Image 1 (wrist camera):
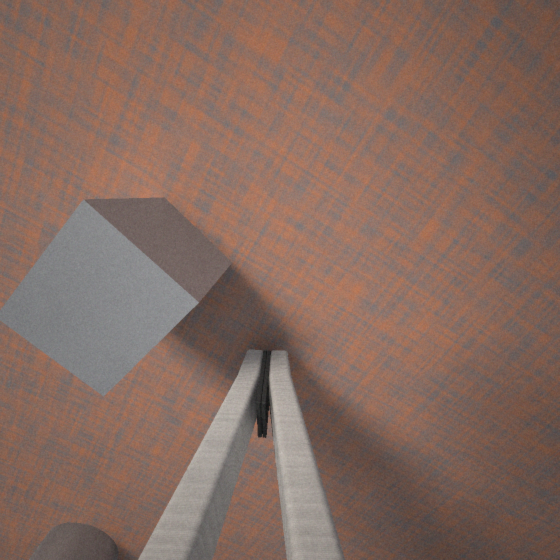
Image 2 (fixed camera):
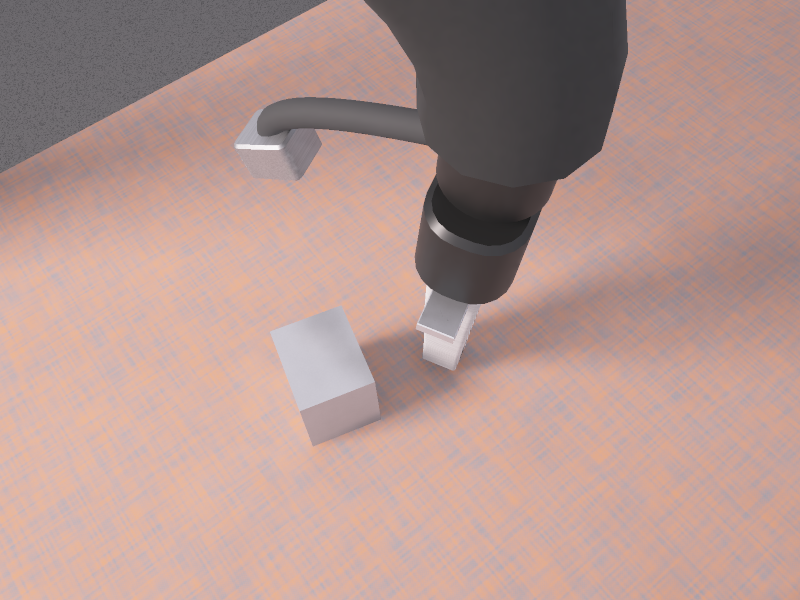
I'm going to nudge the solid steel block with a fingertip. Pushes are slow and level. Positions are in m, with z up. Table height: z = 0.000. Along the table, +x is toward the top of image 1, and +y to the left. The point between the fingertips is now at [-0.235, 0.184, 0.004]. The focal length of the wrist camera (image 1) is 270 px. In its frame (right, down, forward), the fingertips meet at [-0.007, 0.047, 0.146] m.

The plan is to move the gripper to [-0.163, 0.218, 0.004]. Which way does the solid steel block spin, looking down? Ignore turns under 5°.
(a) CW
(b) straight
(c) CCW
c
